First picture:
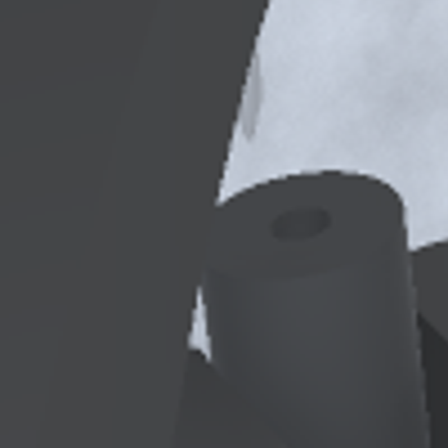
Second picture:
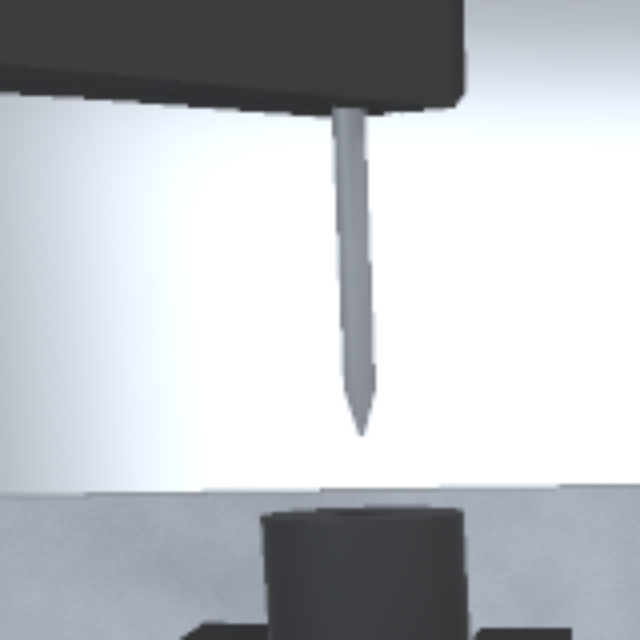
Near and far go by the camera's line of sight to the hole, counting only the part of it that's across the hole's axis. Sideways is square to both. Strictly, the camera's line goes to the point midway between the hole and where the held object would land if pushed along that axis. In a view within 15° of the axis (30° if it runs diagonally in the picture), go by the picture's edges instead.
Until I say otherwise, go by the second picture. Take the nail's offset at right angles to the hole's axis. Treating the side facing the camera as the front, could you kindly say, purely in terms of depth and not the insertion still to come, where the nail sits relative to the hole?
Behind it
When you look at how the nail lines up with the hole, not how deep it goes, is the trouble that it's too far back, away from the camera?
Yes
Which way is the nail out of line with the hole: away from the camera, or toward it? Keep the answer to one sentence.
It is out of line away from the camera.
